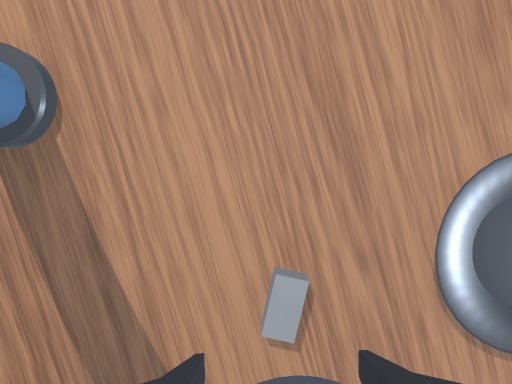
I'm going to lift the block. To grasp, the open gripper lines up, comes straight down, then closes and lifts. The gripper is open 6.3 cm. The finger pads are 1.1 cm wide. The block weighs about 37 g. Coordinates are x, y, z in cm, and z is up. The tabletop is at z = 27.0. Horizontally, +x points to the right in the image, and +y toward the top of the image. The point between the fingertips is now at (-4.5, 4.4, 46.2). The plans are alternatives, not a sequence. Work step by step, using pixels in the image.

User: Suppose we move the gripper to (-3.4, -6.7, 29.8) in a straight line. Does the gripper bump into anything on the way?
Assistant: Path of the gripper's tip: (281, 364) to (279, 380)
Height above the table: 19.2 cm to 2.8 cm
Nothing is in the way.
Answer: No.

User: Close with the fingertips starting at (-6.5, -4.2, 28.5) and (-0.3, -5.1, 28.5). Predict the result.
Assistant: Open fingertips: (244, 346) and (312, 355)
Their height above the table: 1.5 cm
Way in: clear.
Between the pads: nothing. They close 0.7 cm to the side of it.
Answer: The fingers miss it, and close on air.

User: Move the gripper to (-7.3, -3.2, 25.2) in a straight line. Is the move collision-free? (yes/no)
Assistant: Path of the gripper's tip: (281, 364) to (237, 321)
Height above the table: 19.2 cm to -1.8 cm
After 18.3 cm, a finger hits the block at (276, 319).
Answer: no

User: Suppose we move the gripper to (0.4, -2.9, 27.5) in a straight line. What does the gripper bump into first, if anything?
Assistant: Path of the gripper's tip: (281, 364) to (318, 327)
Height above the table: 19.2 cm to 0.5 cm
After 18.7 cm, a finger hits the block at (281, 335).
Answer: The block

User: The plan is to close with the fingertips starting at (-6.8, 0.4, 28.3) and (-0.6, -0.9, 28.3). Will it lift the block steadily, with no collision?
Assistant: Open fingertips: (241, 298) and (308, 311)
Their height above the table: 1.3 cm
Way in: clear.
The fingers overlap it by 1.0 cm from their tips.
Width at the pads: 2.9 cm
Once gripped, the pads press on it head-on.
Weight: about 37 g
Center of mass: (284, 304), 0.2 cm horizontally from the middle of where it's gripped
The pads can hold that.
Answer: Yes

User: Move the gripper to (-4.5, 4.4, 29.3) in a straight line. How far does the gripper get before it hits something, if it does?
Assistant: Path of the gripper's tip: (281, 364) to (266, 257)
Height above the table: 19.2 cm to 2.3 cm
Nothing is in the way.
Answer: All the way

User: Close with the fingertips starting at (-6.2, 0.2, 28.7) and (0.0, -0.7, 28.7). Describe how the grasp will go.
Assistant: Open fingertips: (248, 301) and (316, 310)
Their height above the table: 1.7 cm
Way in: clear.
The fingers overlap it by 0.6 cm from their tips.
Width at the pads: 3.1 cm
Once gripped, the pads press on it head-on.
Weight: about 37 g
Center of mass: (284, 304), 0.0 cm horizontally from the middle of where it's gripped
The pads can hold that.
Answer: It's held firmly, and lifts cleanly.
